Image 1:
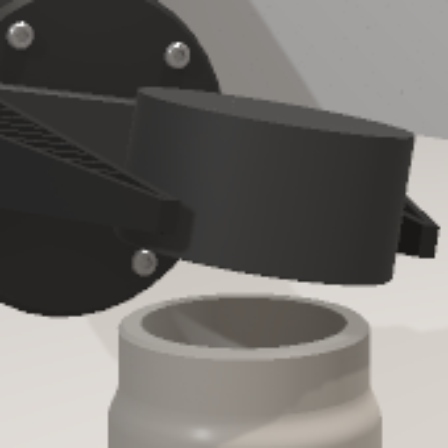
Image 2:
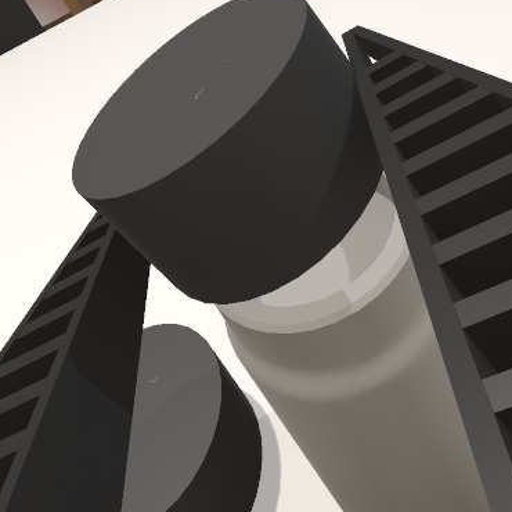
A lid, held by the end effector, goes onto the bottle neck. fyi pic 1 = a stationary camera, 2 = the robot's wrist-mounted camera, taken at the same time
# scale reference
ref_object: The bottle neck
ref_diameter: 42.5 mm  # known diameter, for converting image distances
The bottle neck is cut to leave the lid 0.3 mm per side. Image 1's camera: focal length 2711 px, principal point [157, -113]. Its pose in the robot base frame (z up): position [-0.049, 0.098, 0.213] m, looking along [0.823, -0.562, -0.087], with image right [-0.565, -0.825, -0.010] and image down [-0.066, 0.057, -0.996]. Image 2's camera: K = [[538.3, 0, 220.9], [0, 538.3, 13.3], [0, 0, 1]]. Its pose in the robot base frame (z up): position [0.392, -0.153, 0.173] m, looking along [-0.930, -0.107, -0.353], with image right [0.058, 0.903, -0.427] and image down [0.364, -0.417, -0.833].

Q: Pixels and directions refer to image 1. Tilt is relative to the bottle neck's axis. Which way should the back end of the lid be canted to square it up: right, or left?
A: It should be canted left.

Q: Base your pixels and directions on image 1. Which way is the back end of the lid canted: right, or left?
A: It's canted right.

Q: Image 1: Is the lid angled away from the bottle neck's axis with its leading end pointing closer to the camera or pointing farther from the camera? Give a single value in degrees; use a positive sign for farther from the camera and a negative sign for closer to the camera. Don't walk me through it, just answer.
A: -5

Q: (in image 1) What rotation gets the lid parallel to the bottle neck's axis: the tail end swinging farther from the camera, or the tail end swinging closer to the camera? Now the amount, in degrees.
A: Closer, 5 degrees

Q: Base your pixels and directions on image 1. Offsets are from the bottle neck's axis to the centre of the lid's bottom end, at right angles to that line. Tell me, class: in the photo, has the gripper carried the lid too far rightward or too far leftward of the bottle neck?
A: It has carried it too far rightward.

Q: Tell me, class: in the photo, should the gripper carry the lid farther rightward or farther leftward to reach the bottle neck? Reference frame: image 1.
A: It should carry it farther leftward.

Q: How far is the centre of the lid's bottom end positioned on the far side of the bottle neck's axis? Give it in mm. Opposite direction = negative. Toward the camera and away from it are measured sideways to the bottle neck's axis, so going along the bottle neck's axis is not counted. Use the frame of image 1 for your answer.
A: 0.7

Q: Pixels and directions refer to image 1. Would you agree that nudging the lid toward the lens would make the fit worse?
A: No
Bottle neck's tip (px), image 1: [243, 322]
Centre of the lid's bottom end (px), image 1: [253, 255]
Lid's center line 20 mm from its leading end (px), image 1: [272, 138]
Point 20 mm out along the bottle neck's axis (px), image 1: [242, 205]
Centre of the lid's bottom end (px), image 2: [268, 176]
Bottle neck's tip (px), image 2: [301, 218]
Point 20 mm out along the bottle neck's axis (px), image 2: [257, 137]
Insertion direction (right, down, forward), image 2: [0.43, 0.83, 0.35]
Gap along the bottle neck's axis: 11.2 mm
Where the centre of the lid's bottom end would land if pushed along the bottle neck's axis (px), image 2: [291, 220]
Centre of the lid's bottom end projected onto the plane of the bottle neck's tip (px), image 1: [253, 321]

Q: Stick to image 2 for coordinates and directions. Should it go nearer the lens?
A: Yes

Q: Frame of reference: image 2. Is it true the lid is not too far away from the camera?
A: No

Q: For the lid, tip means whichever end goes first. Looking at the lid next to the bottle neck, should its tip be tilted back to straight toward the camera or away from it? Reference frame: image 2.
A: Its tip should be tilted back away from the camera.

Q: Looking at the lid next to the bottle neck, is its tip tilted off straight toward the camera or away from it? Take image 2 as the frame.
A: Its tip is tilted off toward the camera.

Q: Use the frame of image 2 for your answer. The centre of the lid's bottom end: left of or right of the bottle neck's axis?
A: Left

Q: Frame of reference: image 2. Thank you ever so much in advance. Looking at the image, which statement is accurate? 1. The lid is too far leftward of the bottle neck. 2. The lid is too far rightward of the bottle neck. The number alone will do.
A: 1
